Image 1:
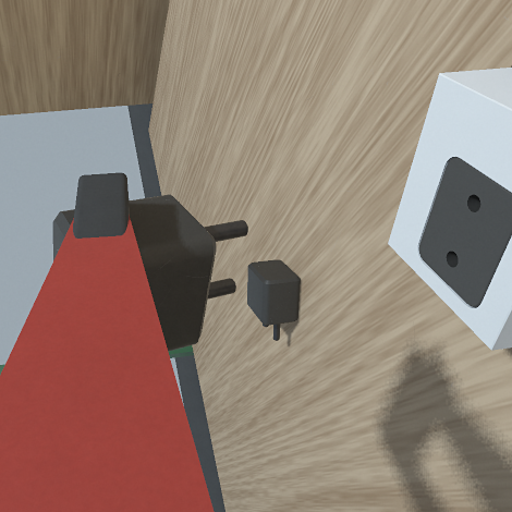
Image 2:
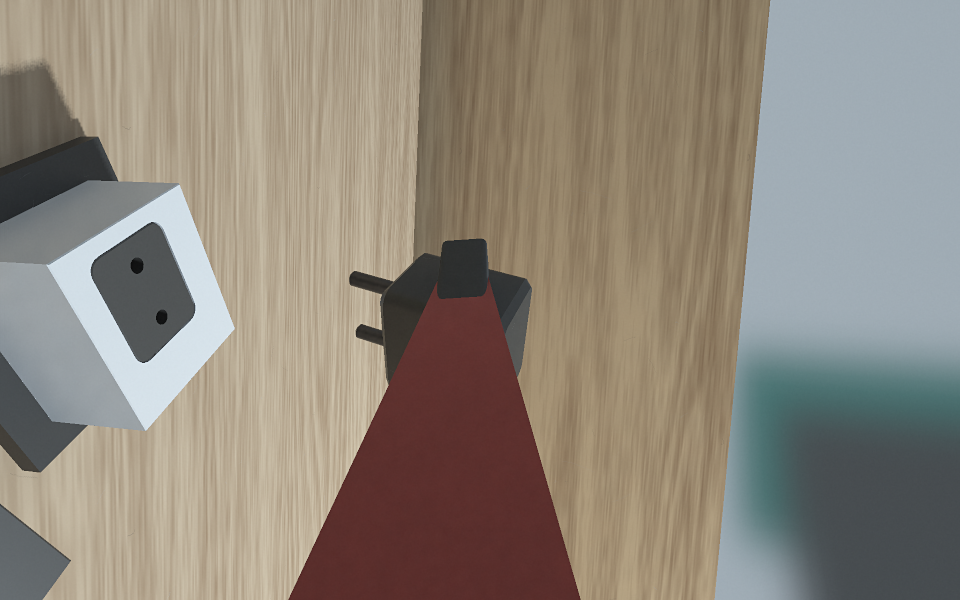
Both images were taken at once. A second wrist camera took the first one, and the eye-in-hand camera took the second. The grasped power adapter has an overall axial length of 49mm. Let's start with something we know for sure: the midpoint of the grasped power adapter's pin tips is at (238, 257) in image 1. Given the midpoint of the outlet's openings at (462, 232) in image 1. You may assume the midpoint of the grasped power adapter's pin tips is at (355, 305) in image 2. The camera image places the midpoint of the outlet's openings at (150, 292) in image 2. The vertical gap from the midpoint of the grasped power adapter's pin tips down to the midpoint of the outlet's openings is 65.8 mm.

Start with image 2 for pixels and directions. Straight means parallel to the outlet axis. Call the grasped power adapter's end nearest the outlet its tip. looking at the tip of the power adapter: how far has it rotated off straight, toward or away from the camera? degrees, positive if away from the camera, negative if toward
+8.4°
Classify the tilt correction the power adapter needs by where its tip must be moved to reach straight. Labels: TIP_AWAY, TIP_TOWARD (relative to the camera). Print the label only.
TIP_TOWARD
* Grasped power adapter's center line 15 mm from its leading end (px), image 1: (189, 267)
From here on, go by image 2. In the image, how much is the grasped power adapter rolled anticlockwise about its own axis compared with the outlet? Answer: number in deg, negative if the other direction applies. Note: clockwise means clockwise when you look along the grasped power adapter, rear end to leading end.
0.0
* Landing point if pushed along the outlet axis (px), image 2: (150, 292)
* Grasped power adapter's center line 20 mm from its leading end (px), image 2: (417, 323)
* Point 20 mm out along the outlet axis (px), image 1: (396, 239)
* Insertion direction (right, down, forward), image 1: [0.99, -0.11, 0.11]
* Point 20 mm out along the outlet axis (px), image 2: (209, 296)
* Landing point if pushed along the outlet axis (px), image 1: (462, 232)
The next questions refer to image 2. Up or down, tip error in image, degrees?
Up 11.8°
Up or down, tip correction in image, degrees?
Down 11.8°
